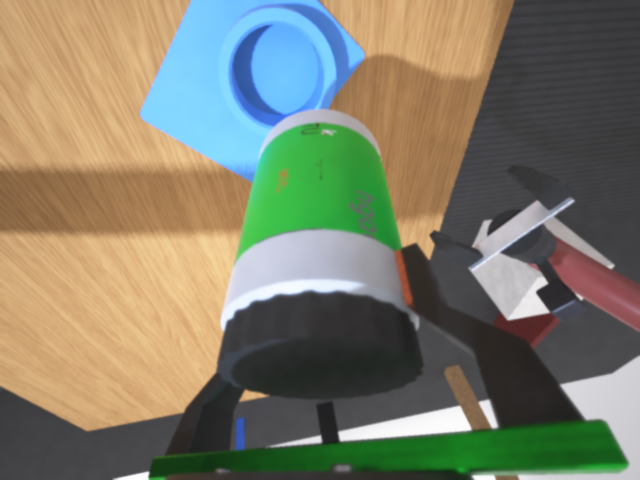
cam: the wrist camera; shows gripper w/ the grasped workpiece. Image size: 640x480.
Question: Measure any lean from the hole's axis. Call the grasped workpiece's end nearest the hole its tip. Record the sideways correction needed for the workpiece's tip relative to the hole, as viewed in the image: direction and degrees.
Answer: Left, 11°

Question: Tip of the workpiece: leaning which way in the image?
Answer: Right

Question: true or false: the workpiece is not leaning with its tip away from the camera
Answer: true

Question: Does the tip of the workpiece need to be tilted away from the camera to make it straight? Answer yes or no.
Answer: yes

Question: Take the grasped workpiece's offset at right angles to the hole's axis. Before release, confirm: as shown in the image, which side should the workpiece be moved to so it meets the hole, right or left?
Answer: Left

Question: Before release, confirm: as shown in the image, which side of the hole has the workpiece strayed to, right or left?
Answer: Right

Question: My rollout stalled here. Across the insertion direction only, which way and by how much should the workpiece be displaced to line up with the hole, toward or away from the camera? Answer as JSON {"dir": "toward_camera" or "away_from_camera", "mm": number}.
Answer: {"dir": "toward_camera", "mm": 23.8}

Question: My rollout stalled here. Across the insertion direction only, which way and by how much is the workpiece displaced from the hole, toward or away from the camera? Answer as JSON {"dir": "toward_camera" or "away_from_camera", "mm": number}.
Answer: {"dir": "away_from_camera", "mm": 23.8}
